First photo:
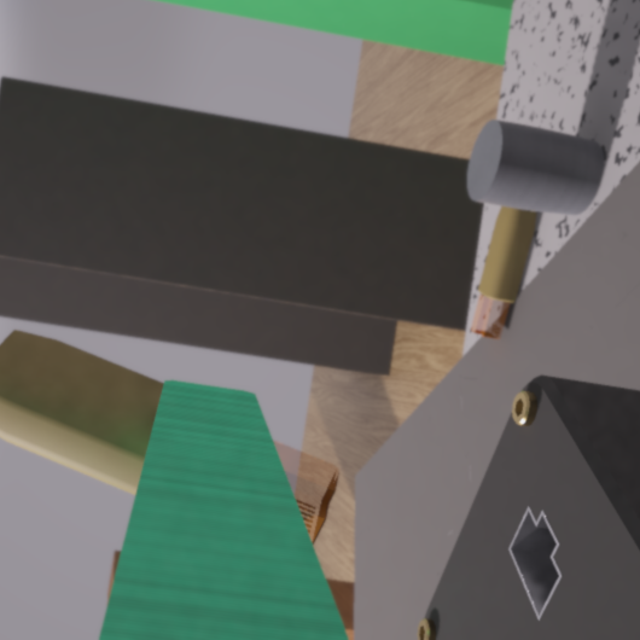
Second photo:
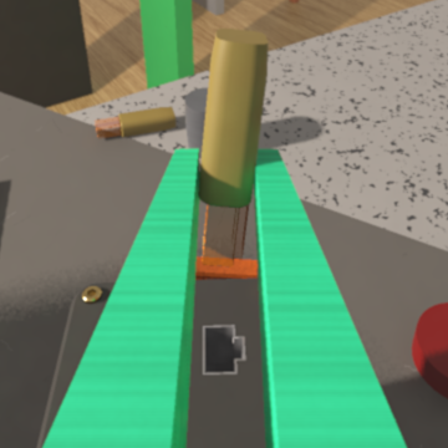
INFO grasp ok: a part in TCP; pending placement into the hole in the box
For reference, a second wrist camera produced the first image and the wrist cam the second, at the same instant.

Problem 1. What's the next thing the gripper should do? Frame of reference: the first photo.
Swing the part's tail end 14 degrees toward the bottom of the picture and 7 degrees toward the viewer, pivoting on its tip. Turn it 2 degrees anticlockwise, as seen from its tail end. Move the part 3 mm toward the bottom of the picture and 4 mm toward the viewer. Then guide it straight in.
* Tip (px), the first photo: (323, 509)
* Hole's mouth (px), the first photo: (533, 561)
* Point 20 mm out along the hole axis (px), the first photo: (389, 541)
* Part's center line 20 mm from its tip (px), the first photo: (187, 453)
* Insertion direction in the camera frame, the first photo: [0.98, 0.16, 0.08]
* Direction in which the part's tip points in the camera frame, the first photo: [0.93, 0.37, -0.08]
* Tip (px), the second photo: (217, 251)
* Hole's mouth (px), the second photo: (219, 349)
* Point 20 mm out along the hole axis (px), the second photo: (218, 293)
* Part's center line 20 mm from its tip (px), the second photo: (226, 170)
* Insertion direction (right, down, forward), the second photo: [0.00, 0.86, 0.51]
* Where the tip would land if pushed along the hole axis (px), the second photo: (218, 332)
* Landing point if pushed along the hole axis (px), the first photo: (522, 537)
